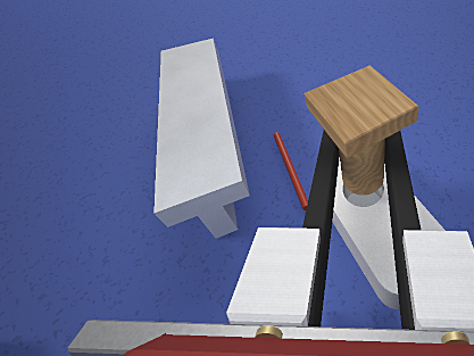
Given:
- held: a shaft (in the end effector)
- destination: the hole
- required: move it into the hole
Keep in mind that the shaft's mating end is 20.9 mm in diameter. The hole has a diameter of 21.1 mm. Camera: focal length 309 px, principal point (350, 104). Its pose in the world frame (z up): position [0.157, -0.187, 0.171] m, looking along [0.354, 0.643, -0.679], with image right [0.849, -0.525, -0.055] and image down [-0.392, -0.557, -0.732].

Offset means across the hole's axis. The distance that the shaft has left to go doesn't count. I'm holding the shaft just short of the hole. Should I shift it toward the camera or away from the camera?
I should shift it toward the camera.

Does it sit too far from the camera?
Yes.

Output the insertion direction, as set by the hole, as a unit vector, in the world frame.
[0.00, 0.00, -1.00]

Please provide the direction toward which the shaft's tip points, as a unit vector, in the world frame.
[0.00, 0.00, -1.00]

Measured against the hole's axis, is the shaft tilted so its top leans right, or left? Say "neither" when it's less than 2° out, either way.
neither

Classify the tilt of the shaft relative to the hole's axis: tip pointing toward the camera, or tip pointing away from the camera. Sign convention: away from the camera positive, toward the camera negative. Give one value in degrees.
0

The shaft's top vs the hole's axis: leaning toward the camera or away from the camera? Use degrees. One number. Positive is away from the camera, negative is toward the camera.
0

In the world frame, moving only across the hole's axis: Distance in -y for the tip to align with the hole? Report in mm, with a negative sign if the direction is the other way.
2

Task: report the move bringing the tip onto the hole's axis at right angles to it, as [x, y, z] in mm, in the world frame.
[-1.2, -1.7, 0.0]
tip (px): (363, 176)
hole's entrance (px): (363, 187)
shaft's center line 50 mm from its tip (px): (359, 102)
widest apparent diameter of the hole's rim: 41 px
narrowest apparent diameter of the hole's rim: 36 px
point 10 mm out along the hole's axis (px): (362, 176)
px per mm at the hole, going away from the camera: 1.7
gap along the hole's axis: 7 mm
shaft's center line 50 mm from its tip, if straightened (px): (359, 102)
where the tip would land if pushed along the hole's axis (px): (363, 184)
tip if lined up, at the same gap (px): (362, 180)
